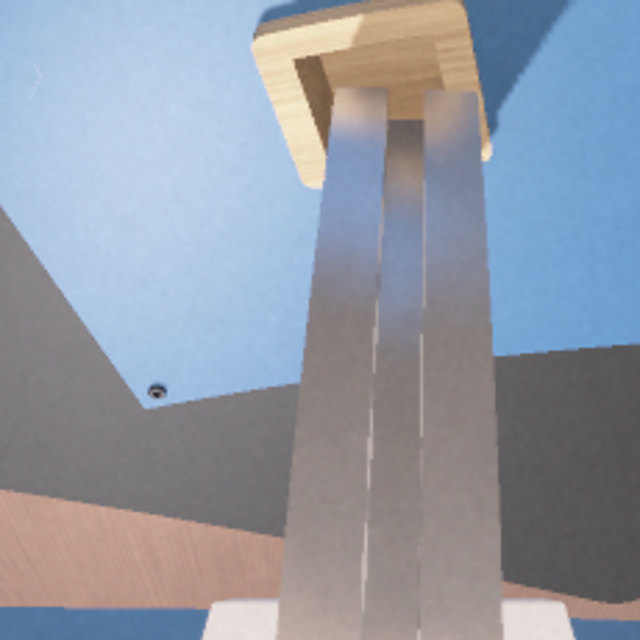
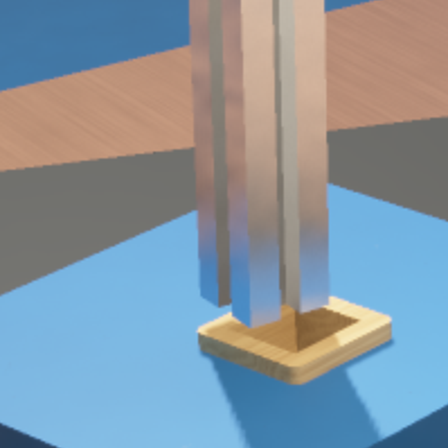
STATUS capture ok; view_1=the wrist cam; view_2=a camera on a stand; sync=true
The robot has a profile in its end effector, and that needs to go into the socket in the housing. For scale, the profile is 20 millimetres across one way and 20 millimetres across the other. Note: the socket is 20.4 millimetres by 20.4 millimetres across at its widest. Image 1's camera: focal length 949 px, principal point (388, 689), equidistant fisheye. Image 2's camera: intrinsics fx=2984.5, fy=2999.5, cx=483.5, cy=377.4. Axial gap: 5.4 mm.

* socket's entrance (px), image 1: (377, 99)
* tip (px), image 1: (405, 143)
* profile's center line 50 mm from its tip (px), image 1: (398, 391)
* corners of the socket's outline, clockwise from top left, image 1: (291, 59), (432, 33), (456, 140), (327, 161)
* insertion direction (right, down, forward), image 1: [0.00, -0.94, 0.35]
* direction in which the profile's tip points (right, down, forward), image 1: [0.03, -0.93, 0.37]
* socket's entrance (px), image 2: (294, 324)
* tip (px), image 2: (264, 300)
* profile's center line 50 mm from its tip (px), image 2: (258, 79)
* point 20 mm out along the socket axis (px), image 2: (288, 238)
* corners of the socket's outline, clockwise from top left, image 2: (226, 328), (293, 296), (361, 320), (295, 353)
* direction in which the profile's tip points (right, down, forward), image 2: [-0.01, 0.90, 0.44]
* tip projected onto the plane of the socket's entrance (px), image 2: (266, 323)
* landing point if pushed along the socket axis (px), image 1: (405, 123)
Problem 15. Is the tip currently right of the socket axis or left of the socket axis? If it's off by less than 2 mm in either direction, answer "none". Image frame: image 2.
left
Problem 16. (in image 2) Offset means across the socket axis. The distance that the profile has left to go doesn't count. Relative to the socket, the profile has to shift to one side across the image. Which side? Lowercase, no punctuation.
right
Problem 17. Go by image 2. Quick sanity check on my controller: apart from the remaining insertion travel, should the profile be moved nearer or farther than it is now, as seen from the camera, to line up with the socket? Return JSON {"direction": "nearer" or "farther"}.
{"direction": "nearer"}
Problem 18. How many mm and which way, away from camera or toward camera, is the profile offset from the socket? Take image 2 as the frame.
1.6 mm away from the camera.
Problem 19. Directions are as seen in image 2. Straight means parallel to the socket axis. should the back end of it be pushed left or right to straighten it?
left
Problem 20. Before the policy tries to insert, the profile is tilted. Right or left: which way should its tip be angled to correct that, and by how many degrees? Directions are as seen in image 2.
Right, 2 degrees
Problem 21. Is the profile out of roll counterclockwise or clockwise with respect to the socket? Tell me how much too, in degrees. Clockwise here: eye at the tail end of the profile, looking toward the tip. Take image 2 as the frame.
clockwise, 12°
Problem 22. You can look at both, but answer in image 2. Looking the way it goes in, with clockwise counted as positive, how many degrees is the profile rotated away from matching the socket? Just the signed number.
+12
